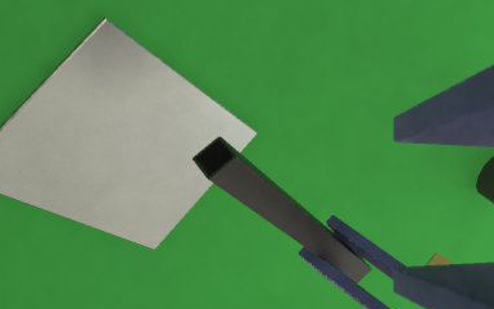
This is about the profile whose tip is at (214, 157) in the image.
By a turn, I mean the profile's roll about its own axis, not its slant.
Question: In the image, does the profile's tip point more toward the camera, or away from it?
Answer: Toward
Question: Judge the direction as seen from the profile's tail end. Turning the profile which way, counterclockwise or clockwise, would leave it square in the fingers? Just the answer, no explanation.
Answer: Clockwise
